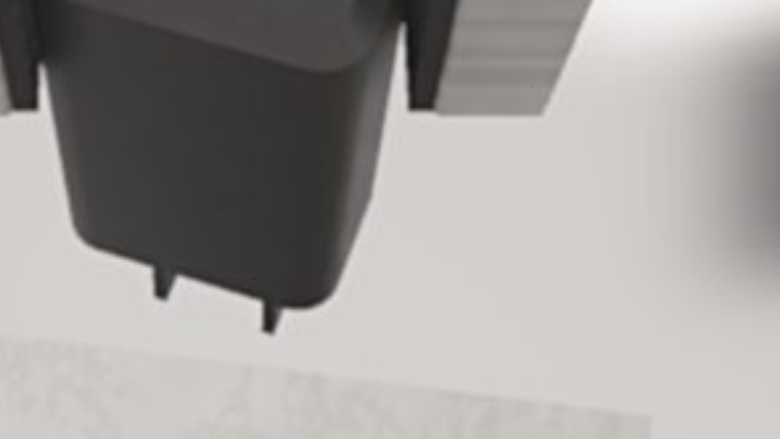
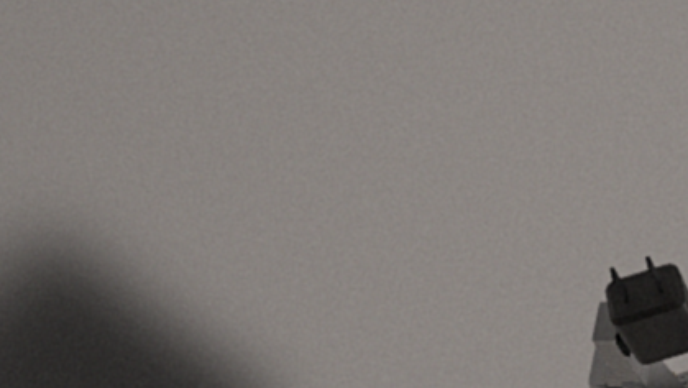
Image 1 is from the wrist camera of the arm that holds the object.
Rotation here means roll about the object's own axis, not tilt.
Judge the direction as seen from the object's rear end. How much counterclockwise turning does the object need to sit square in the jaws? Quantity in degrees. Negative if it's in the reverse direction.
+20
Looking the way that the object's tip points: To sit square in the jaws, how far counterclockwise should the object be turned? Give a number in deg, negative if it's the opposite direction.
+20
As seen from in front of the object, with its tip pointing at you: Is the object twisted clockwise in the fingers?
no
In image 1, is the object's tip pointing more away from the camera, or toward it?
away
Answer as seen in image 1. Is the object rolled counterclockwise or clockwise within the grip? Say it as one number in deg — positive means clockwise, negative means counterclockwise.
+20
